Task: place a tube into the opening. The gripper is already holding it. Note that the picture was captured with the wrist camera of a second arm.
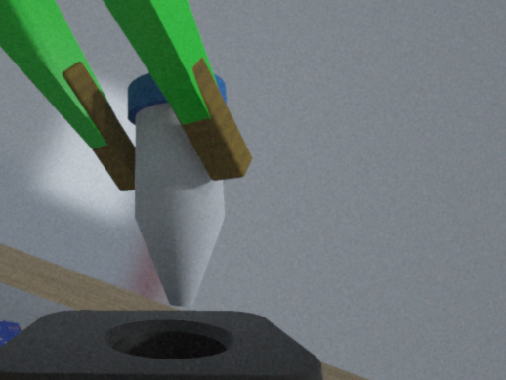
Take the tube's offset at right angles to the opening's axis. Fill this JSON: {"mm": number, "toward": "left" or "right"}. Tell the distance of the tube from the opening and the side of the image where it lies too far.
{"mm": 3, "toward": "right"}
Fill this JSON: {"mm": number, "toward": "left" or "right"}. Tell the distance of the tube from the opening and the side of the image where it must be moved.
{"mm": 3, "toward": "left"}
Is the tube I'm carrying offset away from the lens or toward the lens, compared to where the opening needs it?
It's offset away from the lens.
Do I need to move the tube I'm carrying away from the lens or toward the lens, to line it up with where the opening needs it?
I need to move it toward the lens.
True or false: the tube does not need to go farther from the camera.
True
